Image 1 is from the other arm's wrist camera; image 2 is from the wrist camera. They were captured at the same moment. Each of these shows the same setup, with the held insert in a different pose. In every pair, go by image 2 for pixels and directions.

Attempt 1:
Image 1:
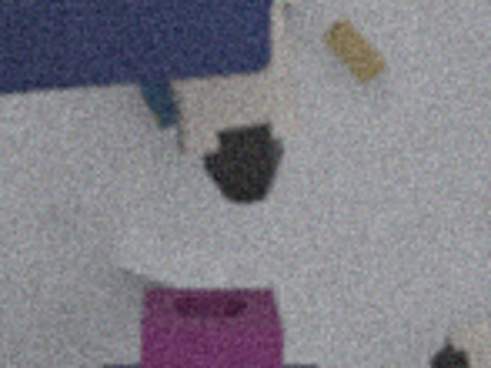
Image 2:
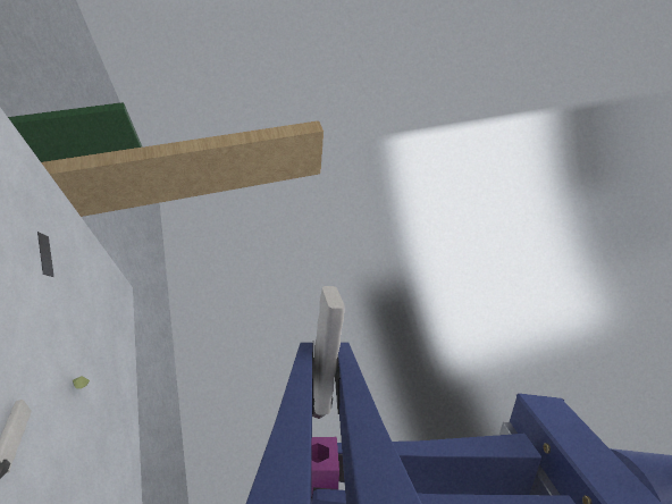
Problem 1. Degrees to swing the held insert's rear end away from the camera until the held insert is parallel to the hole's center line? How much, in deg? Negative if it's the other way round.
9

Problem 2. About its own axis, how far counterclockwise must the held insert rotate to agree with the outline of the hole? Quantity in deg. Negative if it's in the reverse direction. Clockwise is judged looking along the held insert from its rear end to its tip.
-10

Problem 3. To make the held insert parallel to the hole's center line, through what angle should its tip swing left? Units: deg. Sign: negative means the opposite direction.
-5

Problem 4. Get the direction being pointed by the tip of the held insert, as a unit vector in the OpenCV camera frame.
[-0.10, 0.91, 0.40]

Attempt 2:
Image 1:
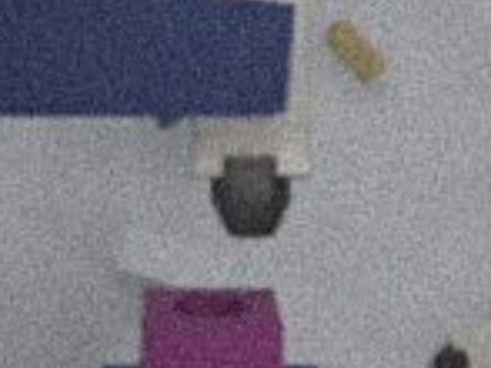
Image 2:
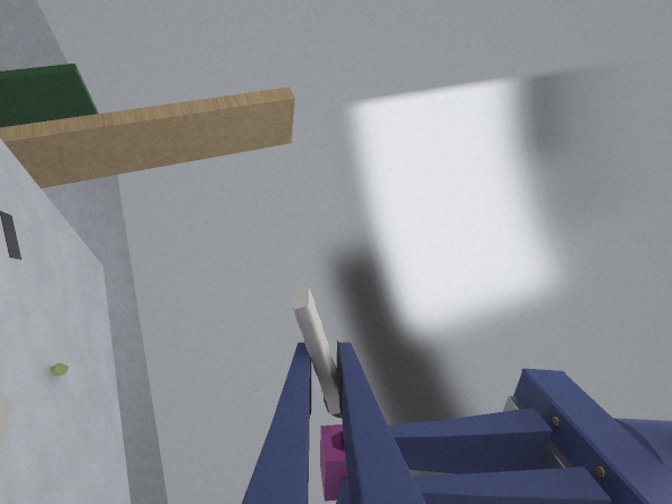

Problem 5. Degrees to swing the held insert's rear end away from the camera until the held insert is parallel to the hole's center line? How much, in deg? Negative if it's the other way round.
4

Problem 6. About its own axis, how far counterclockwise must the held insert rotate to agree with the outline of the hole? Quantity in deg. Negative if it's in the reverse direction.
5

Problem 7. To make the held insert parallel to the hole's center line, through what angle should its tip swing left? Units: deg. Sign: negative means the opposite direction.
17

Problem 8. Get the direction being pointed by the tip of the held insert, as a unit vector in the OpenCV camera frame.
[0.28, 0.89, 0.35]

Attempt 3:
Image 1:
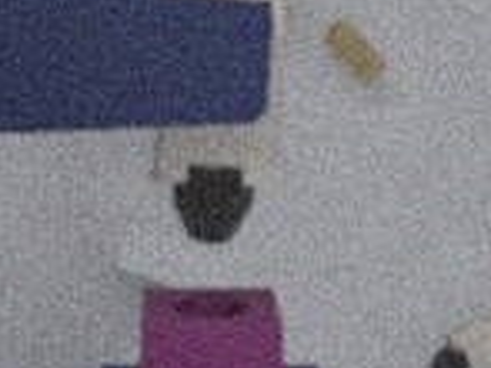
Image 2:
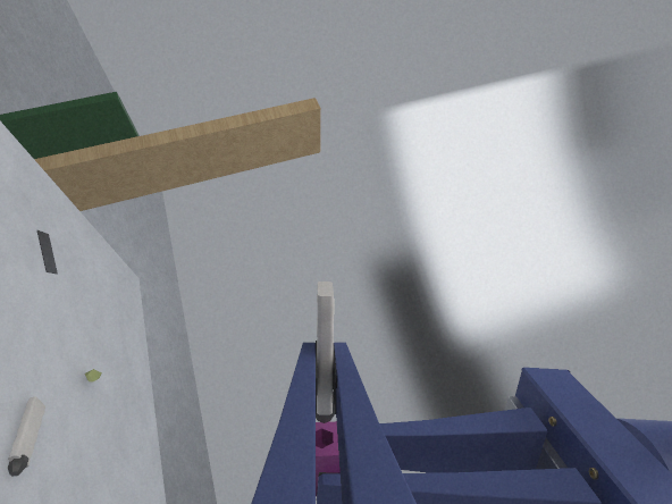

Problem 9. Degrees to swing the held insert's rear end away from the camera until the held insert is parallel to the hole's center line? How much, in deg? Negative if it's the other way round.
-3

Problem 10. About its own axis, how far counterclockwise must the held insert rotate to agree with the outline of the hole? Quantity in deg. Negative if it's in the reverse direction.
0

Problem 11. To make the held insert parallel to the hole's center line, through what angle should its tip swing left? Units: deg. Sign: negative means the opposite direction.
-4

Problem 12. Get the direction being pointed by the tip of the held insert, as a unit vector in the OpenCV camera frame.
[-0.01, 0.97, 0.26]
